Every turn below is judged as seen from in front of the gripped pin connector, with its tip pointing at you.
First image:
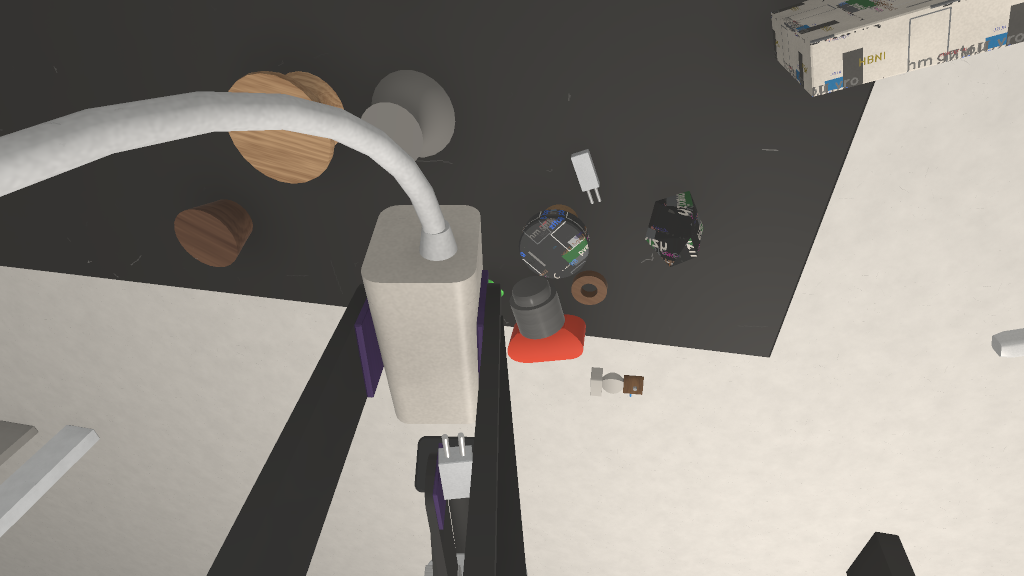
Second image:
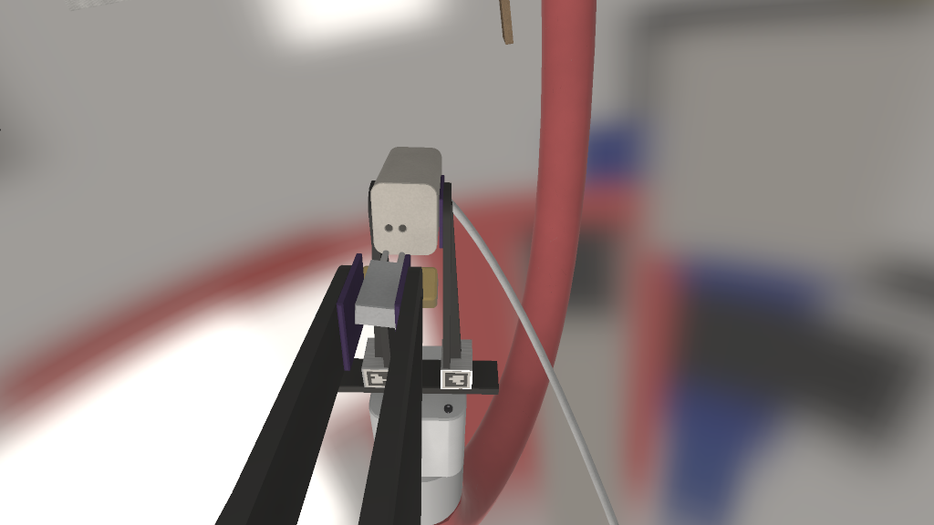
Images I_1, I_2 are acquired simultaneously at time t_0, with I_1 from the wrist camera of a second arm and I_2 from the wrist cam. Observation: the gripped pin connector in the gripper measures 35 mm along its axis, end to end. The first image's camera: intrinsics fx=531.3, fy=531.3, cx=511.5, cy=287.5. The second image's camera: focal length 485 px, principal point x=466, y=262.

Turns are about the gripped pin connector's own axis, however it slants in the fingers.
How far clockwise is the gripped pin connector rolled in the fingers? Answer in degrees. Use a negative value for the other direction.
-6
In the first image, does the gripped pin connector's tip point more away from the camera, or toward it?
Toward
